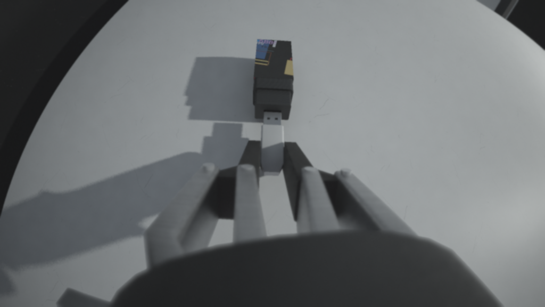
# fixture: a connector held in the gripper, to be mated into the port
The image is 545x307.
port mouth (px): (272,112)
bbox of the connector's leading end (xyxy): [263, 111, 281, 116]
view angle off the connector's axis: 53°
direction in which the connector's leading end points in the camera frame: [0.01, -0.89, 0.45]
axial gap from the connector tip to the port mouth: 1.6 mm
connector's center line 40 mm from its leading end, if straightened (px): (271,166)

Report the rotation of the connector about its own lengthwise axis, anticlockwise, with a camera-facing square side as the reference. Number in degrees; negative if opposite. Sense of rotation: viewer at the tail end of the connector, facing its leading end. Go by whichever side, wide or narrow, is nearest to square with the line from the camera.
-3

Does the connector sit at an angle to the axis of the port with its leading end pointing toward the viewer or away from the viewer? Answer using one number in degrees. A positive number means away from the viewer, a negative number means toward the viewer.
0

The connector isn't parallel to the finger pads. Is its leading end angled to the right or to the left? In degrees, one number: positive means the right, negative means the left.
0
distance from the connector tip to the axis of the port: 0.1 mm
